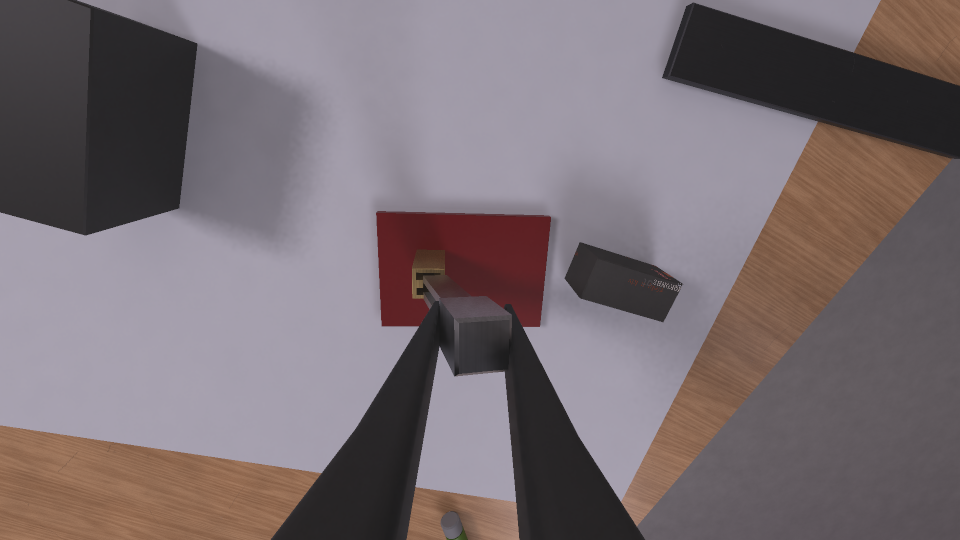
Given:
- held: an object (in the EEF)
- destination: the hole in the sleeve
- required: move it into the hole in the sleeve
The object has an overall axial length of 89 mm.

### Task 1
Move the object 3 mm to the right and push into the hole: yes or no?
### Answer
No. That move goes the wrong way. Tilt the object's tail end 9° to the left and 13° further from the camera, pivoting on its tip. Shift the object 3 mm to the left. Then guide it straight in.
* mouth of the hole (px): x=428, y=284
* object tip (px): x=434, y=286
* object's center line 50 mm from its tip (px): x=455, y=311
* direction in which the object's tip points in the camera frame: [-0.25, -0.14, 0.96]
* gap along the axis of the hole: 2 mm
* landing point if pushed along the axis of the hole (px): x=434, y=285
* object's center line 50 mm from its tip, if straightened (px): x=430, y=338
